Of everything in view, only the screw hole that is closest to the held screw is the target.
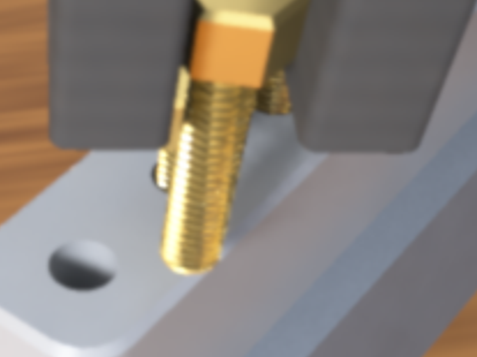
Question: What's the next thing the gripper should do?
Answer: Tilt the held screw's rear end 3° left, pivoting on its tip. Move the held screw 10.5 mm left and 1.3 mm farther from the camera. Then guide it straight in.
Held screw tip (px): (189, 253)
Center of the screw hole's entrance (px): (83, 265)
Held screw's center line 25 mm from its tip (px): (233, 33)

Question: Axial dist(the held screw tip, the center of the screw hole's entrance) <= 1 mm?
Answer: No
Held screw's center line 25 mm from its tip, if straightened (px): (218, 29)
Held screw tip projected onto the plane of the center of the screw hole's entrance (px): (185, 281)
